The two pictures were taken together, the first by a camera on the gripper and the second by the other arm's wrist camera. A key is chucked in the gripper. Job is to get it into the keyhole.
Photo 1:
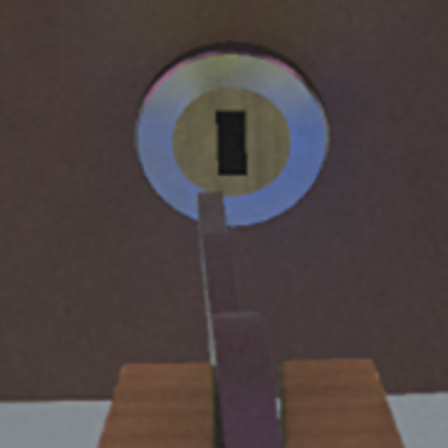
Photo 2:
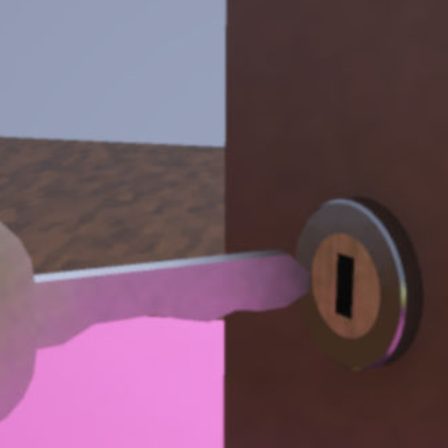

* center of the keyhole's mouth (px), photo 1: (231, 143)
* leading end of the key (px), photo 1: (209, 200)
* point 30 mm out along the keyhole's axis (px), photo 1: (232, 283)
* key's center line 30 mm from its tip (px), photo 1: (231, 372)
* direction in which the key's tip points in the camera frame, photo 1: [-0.10, -0.47, 0.88]
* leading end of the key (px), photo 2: (303, 279)
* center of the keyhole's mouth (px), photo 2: (344, 286)
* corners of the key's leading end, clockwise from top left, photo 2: (297, 267), (309, 273), (309, 290), (297, 285)
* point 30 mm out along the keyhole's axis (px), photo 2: (129, 328)
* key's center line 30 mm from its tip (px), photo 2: (56, 310)
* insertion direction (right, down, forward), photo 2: [0.78, -0.16, 0.61]
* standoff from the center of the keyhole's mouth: 8.4 mm
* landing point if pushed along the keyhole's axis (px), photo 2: (358, 268)
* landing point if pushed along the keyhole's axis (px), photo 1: (210, 166)
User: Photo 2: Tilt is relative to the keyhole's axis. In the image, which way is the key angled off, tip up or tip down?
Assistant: Tip down
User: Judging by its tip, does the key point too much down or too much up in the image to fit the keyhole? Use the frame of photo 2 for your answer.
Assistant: down
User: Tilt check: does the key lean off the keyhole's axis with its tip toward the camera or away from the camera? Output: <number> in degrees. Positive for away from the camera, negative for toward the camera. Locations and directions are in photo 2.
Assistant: -3
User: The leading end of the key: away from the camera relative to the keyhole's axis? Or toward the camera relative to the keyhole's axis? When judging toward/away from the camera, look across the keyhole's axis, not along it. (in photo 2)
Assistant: toward
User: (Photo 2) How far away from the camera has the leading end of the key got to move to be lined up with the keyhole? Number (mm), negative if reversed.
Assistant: 3.3
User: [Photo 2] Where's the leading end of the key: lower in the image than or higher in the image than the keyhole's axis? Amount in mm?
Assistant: higher, 1.7 mm
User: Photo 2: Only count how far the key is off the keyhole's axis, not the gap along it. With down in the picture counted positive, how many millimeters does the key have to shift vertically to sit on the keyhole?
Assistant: 1.7 mm
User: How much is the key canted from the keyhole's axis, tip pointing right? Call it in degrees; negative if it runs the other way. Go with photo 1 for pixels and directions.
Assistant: -4
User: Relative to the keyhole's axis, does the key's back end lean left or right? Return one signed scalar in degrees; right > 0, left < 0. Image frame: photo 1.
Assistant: 4
